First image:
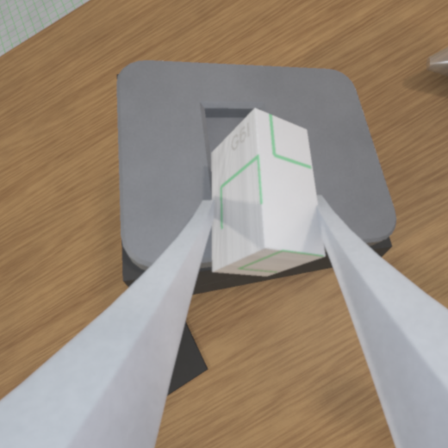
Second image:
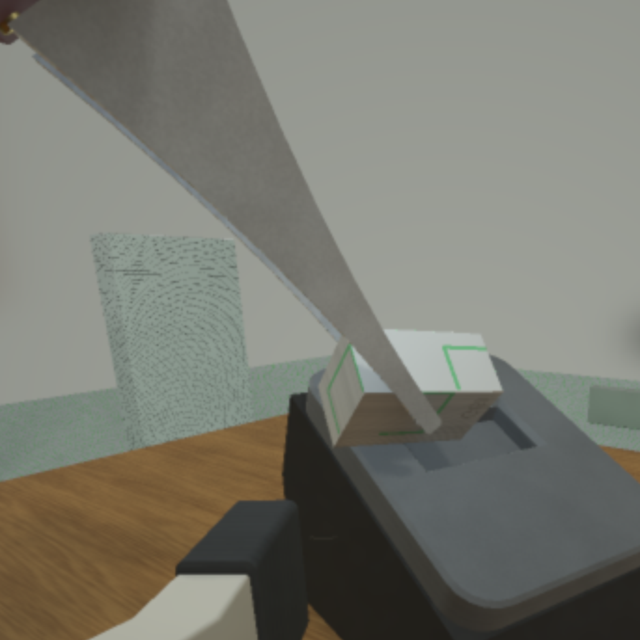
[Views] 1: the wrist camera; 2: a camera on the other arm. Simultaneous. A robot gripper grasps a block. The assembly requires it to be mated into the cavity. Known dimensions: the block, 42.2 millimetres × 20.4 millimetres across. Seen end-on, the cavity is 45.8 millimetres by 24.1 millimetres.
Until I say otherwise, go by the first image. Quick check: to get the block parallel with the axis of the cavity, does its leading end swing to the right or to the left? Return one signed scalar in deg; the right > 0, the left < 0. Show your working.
Leading end at (238, 213)
20 mm back along its center line: (273, 190)
If it were straight, that would be at (250, 189)
The difference has a component of 21.9 px to the right
At about 3.39 px/mm, that's 21.9 / 3.39 = 6.5 mm
Its rear end leans asin(6.5 / 20) = 19° that way, so its leading end points to the left
Answer: 19
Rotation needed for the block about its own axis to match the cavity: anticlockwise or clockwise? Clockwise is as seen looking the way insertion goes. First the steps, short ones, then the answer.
Across its leading end, its midline runs from (236, 160) to (240, 274)
Matched to the cavity, that would run from (229, 159) to (247, 274)
So it's rolled about 7° clockwise
Answer: Anticlockwise
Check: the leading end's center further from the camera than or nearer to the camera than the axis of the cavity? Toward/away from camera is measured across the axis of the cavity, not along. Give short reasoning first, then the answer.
The first image: leading end at (238, 213), cavity at (241, 153)
The second image: leading end at (391, 414), cavity at (467, 430)
Let g be the gap along the axis, d the offset away from the first image's camera, and s the offset to the right in the first image
s ≈ 7.3 mm
In the first image it looks -19.5 mm out along the axis: 0.53 g + 0.85 d - 0.04 s = -19.5
In the second image it looks -2.8 mm out along the axis: 0.83 g + 0.16 d - 0.54 s = -2.8
Solving: g = 6.5 mm, d = -26.7 mm
Answer: Nearer
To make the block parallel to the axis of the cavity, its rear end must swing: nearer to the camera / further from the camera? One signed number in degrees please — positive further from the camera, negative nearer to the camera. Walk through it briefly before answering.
Leading end at (238, 213)
20 mm back along its center line: (273, 190)
If it were straight, that would be at (250, 189)
The difference has a component of 10.8 px further from the camera
At about 3.02 px/mm, that's 10.8 / 3.02 = 3.6 mm
Its rear end leans asin(3.6 / 20) = 10° that way, so its leading end points nearer to the camera
Answer: -10
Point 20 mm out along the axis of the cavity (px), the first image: (252, 123)
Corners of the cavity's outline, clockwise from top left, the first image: (204, 105), (261, 105), (281, 205), (218, 210)
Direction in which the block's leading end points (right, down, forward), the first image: [-0.57, 0.36, 0.74]
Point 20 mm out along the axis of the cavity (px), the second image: (485, 380)
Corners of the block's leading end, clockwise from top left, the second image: (317, 387), (441, 386), (460, 440), (333, 447)
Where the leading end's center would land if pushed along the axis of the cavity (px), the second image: (387, 431)
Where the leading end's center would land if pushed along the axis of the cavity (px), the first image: (235, 219)
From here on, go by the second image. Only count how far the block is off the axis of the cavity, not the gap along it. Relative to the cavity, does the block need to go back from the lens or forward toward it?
Back from the lens, 12.7 mm.
